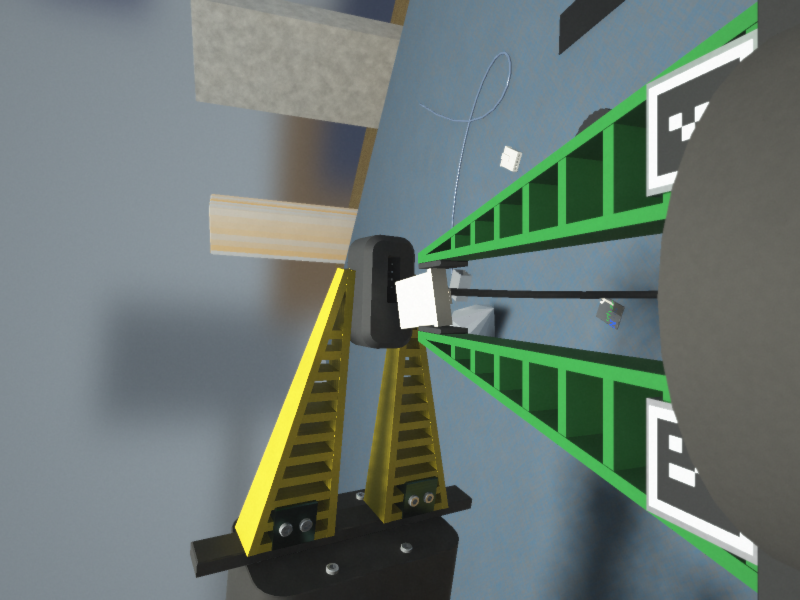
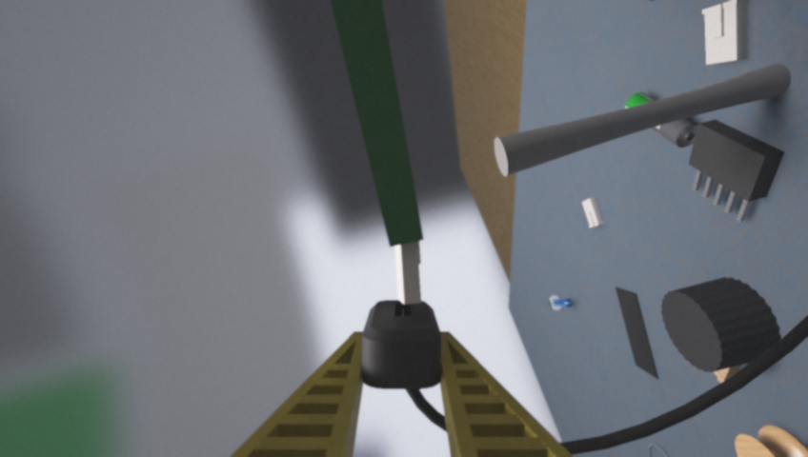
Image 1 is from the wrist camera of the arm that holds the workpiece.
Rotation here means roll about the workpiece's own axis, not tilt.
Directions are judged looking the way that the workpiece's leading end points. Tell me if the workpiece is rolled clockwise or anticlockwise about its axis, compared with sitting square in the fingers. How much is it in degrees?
4° anticlockwise
